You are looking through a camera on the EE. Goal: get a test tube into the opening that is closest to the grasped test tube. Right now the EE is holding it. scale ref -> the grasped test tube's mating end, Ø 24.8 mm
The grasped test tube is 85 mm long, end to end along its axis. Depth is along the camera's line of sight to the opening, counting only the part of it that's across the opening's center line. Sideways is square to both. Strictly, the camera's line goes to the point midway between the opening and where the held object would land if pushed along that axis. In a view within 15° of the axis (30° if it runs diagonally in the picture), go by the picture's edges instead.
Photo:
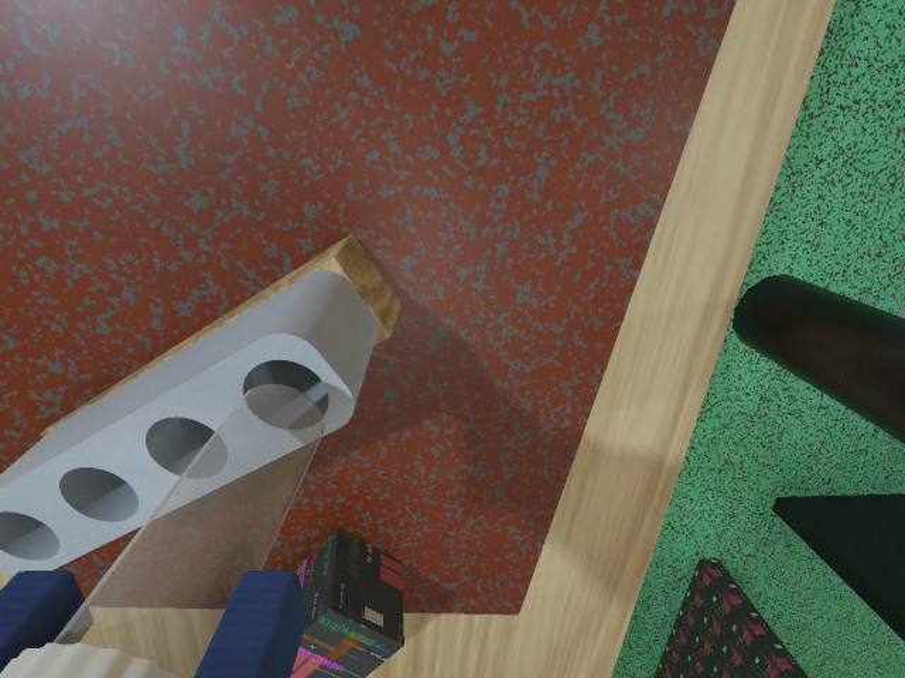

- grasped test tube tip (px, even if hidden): (282, 418)
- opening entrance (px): (286, 396)
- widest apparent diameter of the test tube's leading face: 80 px
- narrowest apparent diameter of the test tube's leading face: 59 px
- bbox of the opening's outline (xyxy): [242, 360, 329, 429]
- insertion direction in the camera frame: [0.00, -0.47, 0.88]
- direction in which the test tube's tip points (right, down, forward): [0.06, -0.47, 0.88]
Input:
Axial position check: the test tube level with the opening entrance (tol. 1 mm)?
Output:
no
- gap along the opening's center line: 10.8 mm
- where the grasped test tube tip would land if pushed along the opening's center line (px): (293, 396)
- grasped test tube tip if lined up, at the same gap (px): (274, 418)
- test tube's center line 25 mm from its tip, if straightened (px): (249, 482)
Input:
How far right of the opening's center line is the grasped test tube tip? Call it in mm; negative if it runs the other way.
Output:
1.9
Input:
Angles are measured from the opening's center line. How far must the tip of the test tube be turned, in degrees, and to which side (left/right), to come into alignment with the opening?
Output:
2.7 degrees, left
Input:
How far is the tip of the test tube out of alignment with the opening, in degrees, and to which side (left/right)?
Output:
2.7 degrees, right
